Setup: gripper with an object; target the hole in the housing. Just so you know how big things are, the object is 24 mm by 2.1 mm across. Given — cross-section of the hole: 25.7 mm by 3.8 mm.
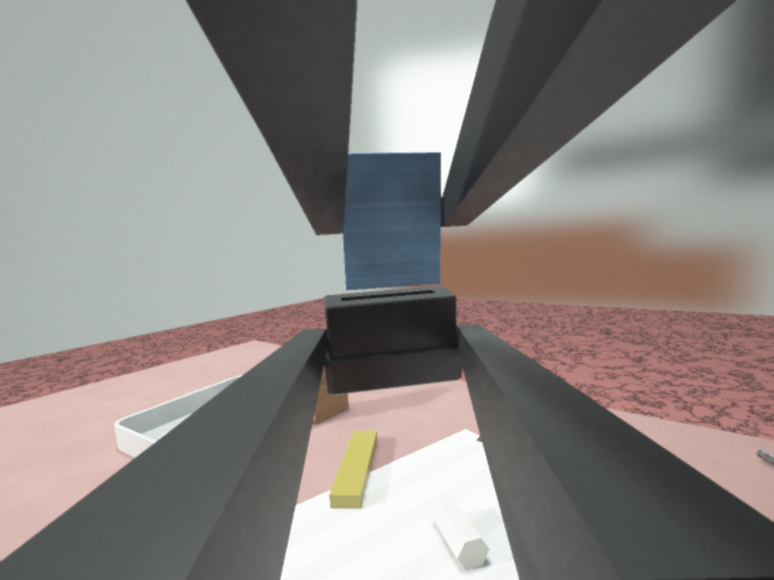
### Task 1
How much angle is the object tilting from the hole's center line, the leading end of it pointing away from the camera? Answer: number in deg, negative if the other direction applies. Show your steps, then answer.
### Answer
If it were straight, the object would be seen about 76° from end-on
It's seen about 75° from end-on
Its back end leans 76 - 75 = 1° toward the camera, so its leading end points away from the camera
=> +1

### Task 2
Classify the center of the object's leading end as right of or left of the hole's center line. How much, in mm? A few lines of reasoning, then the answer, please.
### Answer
Leading end at [393, 286], hole at [388, 295]
Gap along the axis ≈ 4.0 mm
Pushed straight in, it lands at [393, 301]
Its miss has a component of 4.9 px right
Scale that way ≈ 3.79 px/mm
Offset = 4.9 / 3.79 = 1.3 mm
=> 1.3 mm right

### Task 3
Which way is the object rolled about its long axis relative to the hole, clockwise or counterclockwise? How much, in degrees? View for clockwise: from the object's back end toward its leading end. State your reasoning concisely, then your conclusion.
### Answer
Across its leading end, its midline runs from [345, 289] to [438, 283]
Matched to the hole, that would run from [345, 289] to [438, 283]
So it's rolled about 0°
=> 0 degrees

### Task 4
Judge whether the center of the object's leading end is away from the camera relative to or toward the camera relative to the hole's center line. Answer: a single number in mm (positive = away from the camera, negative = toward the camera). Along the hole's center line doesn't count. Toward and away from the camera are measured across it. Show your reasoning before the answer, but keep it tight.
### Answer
Leading end at [393, 286], hole at [388, 295]
Gap along the axis ≈ 4.0 mm
Pushed straight in, it lands at [393, 301]
Its miss has a component of 6.6 px toward the camera
Scale that way ≈ 1.0 px/mm
Offset = 6.6 / 1.0 = 6.6 mm
=> -6.6

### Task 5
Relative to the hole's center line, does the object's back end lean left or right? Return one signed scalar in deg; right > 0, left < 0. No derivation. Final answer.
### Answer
+1
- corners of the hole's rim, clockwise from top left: [340, 297], [432, 289], [436, 293], [341, 301]
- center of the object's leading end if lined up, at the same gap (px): [387, 280]
